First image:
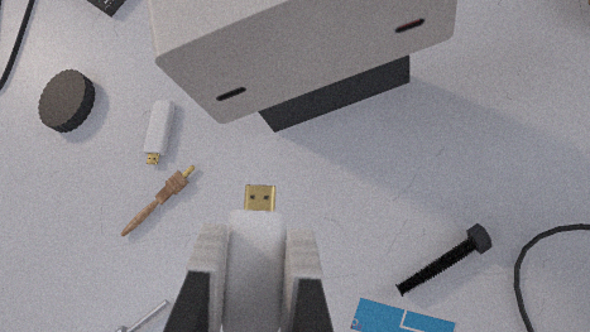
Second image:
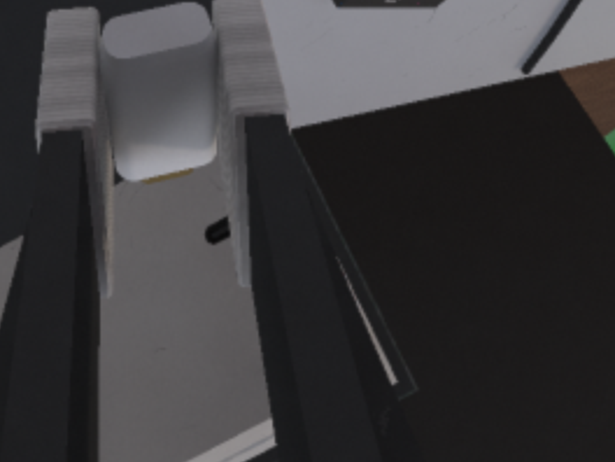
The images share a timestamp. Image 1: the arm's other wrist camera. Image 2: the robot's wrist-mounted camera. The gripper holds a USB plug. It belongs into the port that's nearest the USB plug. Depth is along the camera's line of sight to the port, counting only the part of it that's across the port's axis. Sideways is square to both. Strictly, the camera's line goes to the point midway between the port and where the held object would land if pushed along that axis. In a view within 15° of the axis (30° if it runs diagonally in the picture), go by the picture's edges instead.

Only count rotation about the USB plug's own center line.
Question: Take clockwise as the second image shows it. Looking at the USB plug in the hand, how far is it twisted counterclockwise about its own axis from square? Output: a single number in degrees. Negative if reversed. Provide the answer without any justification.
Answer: 9
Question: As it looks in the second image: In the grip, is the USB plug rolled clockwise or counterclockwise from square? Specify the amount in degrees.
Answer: counterclockwise, 9 deg
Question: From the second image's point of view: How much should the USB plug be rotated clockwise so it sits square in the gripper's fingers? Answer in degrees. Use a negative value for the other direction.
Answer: 9
